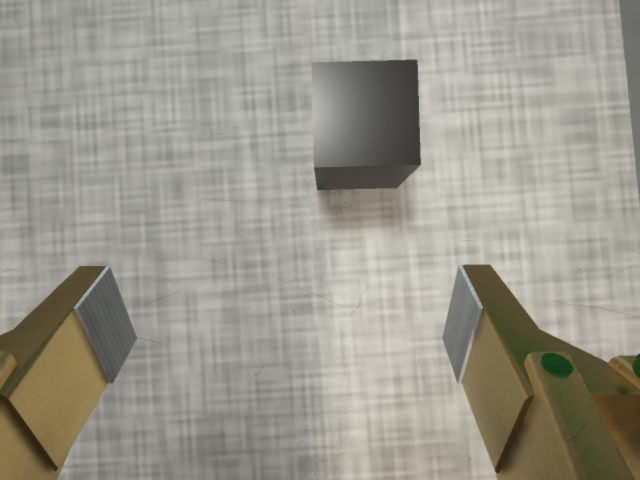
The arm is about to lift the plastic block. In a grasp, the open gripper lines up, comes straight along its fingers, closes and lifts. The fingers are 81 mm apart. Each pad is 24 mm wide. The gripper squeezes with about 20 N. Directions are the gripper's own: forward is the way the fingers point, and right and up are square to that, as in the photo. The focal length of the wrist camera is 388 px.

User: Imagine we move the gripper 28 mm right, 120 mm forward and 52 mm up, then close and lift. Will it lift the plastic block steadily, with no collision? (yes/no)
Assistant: no
